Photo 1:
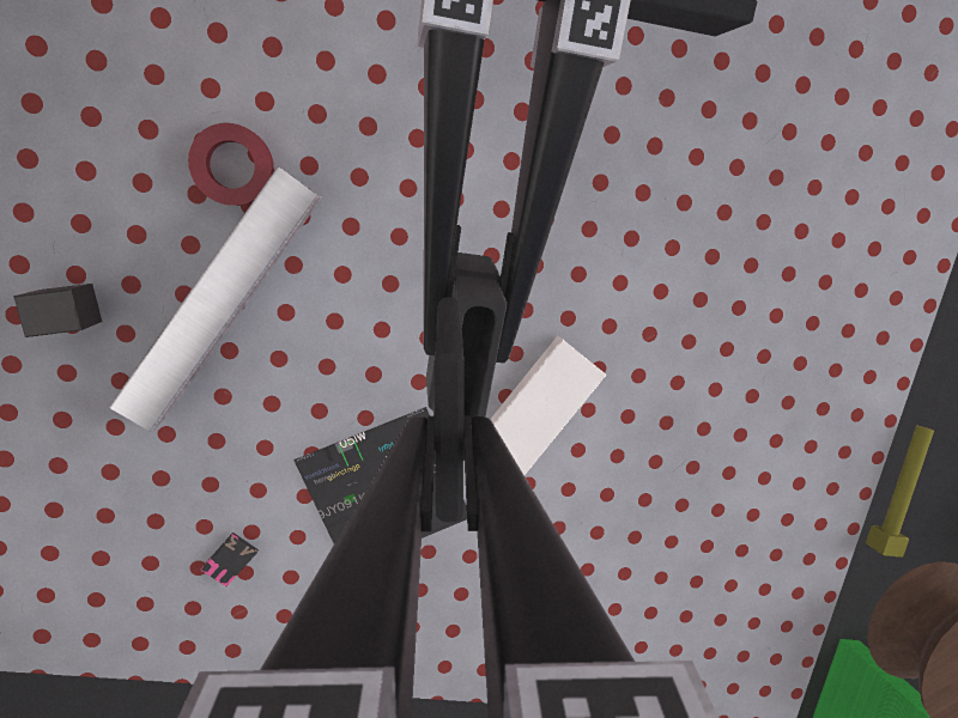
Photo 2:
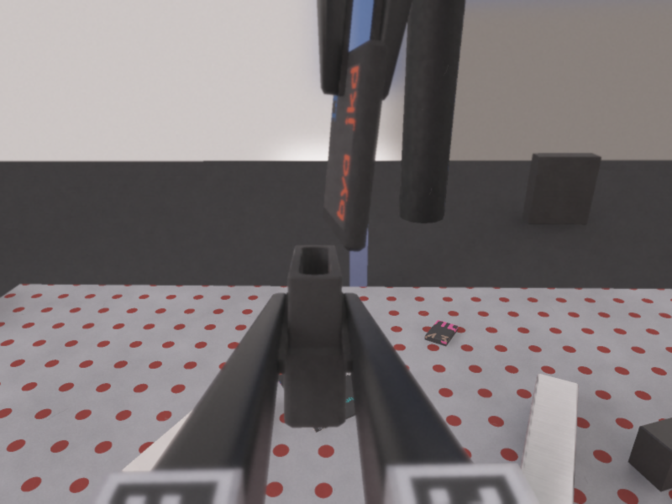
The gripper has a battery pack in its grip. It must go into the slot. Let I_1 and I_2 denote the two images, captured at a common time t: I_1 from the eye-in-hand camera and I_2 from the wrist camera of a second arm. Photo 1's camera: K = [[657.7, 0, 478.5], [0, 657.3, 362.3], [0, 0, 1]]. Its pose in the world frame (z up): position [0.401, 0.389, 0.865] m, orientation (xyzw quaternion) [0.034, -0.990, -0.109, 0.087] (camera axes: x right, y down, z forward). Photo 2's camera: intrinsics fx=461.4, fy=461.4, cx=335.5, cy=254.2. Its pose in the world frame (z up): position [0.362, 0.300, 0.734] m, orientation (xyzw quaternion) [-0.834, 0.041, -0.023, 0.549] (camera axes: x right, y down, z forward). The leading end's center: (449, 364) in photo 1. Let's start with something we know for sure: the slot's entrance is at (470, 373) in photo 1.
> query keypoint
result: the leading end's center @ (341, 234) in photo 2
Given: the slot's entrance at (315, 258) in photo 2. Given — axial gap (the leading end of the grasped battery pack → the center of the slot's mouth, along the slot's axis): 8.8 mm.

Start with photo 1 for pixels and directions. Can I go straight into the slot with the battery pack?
No. Swing the battery pack's rear end 3 deg right and 6 deg away from the camera, pivoting on its leading end. Twist it 8 deg clockwise, as seen from its rear end. Shift the battery pack 5.5 mm right and 8.3 mm away from the camera. Then push it straight in.

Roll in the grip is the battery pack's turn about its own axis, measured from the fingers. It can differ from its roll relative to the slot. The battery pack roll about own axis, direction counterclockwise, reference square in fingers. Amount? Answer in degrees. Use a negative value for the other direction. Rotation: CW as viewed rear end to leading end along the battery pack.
0
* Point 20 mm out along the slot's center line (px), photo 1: (477, 404)
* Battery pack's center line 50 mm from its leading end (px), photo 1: (449, 441)
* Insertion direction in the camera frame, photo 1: [-0.11, -0.41, 0.90]
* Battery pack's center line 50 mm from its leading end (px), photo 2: (358, 55)
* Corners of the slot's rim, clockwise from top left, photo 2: (302, 246), (327, 246), (332, 274), (298, 274)
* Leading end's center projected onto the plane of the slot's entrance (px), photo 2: (340, 262)
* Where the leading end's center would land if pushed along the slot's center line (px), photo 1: (447, 351)
